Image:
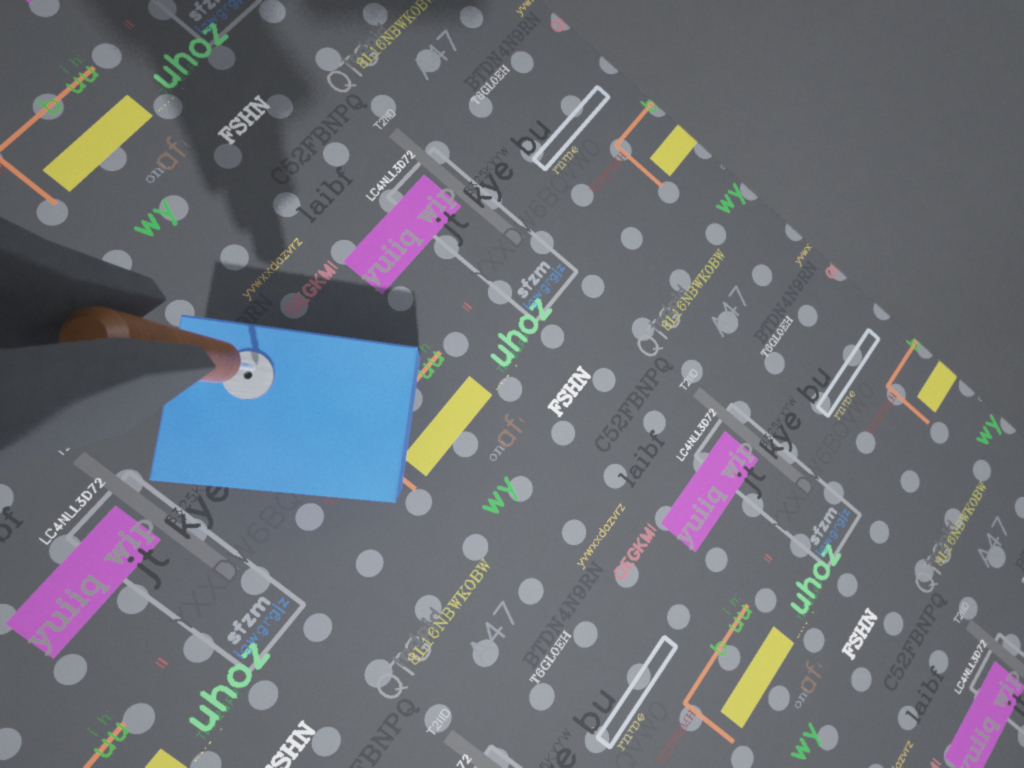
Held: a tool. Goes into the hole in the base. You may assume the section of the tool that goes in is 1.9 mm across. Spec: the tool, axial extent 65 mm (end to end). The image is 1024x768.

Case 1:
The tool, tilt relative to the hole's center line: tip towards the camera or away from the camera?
towards

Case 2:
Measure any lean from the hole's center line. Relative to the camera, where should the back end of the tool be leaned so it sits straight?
Toward the camera
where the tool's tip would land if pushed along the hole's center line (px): (257, 368)
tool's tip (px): (255, 368)
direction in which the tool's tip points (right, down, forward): [-0.11, 0.07, 0.99]
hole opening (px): (247, 375)
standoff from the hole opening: 1.4 mm
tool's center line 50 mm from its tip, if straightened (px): (161, 344)

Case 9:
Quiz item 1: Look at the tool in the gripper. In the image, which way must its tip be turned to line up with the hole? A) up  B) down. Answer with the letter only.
B
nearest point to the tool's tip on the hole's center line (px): (245, 374)

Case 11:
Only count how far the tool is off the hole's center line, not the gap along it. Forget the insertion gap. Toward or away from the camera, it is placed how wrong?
Too much toward the camera

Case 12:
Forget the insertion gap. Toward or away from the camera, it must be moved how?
Away from the camera
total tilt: 3.1 deg
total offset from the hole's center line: 3.2 mm
